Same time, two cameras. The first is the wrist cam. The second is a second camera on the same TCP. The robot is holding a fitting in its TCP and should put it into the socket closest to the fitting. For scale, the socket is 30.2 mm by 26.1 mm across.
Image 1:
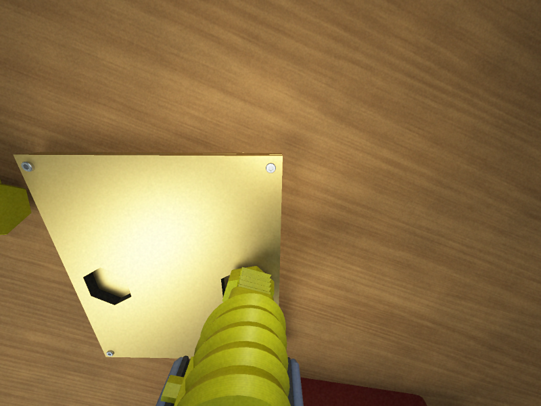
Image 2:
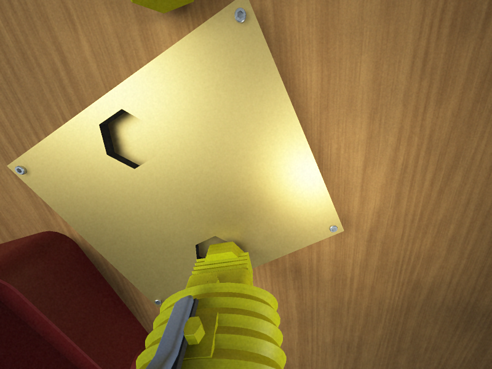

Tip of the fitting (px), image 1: (249, 283)
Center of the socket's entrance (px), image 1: (243, 288)
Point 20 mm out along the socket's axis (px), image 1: (237, 318)
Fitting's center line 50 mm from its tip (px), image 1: (234, 388)
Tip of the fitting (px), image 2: (226, 257)
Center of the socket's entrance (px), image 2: (216, 254)
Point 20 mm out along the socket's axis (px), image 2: (210, 280)
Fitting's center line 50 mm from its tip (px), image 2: (211, 353)
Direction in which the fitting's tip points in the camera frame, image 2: [0.01, -0.37, 0.93]
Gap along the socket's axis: 1.3 mm
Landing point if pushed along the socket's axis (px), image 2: (226, 256)
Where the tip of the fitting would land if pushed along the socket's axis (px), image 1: (250, 282)
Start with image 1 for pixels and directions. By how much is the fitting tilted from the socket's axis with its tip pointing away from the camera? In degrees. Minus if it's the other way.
-1
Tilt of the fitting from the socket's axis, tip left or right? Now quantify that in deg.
0°
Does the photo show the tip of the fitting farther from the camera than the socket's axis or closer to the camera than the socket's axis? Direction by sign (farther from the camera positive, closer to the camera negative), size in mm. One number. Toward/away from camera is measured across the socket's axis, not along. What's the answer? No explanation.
-6.0
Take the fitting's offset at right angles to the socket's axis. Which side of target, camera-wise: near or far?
Near.
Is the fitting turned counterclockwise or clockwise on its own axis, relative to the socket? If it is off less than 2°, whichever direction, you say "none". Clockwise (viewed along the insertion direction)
Clockwise
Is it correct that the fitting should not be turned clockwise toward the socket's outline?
Yes
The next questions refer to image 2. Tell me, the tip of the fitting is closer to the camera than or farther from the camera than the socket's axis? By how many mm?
Farther, 0.1 mm
